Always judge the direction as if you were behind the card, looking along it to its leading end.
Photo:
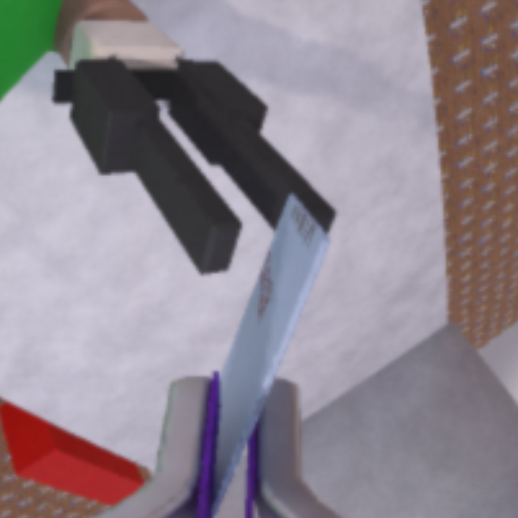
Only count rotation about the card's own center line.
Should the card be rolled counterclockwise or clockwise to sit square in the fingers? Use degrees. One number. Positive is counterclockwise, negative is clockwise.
20

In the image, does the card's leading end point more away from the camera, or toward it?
away
